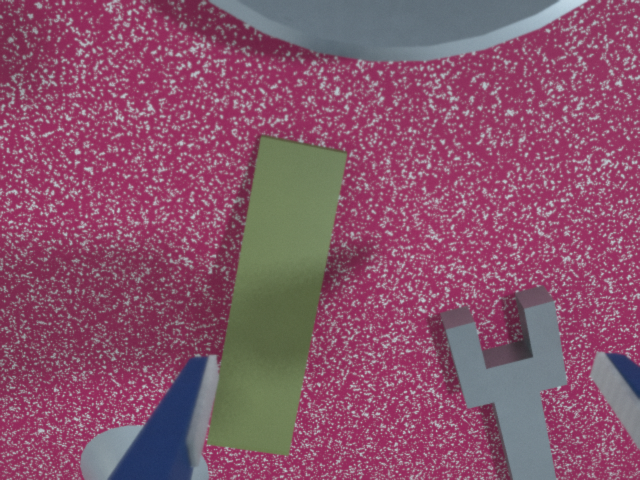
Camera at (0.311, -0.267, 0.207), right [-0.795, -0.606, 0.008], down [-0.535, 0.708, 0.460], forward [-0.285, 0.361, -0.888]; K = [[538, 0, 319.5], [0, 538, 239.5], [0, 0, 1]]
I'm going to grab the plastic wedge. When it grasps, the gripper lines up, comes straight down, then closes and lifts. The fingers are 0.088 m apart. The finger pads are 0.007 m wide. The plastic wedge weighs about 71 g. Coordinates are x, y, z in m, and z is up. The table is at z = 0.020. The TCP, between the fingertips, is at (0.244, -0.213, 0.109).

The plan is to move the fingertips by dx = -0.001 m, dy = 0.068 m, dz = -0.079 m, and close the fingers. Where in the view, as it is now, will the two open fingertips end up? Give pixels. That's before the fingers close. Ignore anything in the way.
(162, 342) and (376, 340)

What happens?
It's held firmly, and lifts cleanly.
